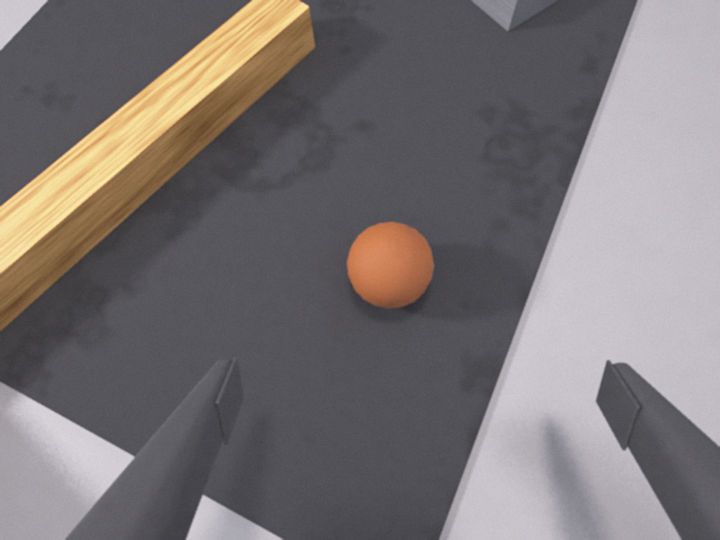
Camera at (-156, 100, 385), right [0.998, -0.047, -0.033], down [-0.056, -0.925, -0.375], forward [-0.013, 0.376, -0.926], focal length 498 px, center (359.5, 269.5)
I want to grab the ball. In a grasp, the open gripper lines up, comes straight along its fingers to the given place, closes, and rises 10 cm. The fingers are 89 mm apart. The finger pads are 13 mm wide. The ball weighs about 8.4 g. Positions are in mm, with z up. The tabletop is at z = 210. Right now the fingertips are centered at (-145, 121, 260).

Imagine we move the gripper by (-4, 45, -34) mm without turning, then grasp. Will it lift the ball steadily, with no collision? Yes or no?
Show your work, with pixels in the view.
Open fingertips: (260, 266) and (519, 266)
Their height above the table: 16 mm
Way in: clear.
The fingers overlap it by 13 mm from their tips.
Width at the pads: 29 mm
Once gripped, the pads press on it about 10° from head-on.
Weight: about 8.4 g
Center of mass: (390, 265)
The pads can hold that.
Answer: Yes
